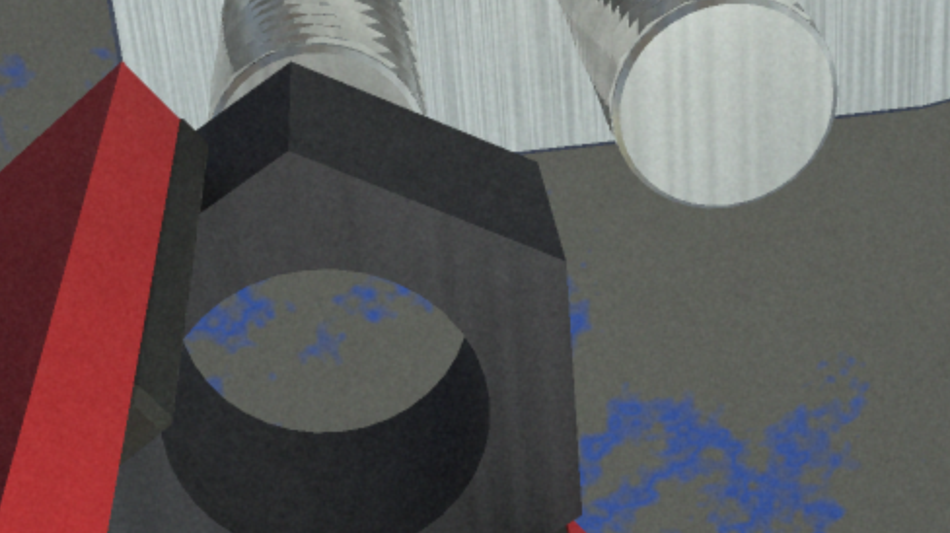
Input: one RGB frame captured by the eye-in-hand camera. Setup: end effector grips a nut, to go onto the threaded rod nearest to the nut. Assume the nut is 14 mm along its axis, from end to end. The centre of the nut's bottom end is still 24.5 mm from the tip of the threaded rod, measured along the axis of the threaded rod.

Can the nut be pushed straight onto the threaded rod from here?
Yes. It's lined up and straight, so push it straight on.

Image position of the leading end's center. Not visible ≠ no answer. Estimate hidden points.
(323, 304)

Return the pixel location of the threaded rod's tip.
(317, 154)

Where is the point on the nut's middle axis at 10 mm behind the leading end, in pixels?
(324, 386)

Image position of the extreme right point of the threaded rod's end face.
(422, 152)

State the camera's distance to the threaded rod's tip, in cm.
13.2 cm

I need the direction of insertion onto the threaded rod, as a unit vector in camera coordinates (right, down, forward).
[0.00, -0.48, 0.88]

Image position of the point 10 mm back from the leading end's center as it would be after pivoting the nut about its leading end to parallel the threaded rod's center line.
(324, 386)

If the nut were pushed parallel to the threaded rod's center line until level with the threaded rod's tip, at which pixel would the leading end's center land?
(321, 150)
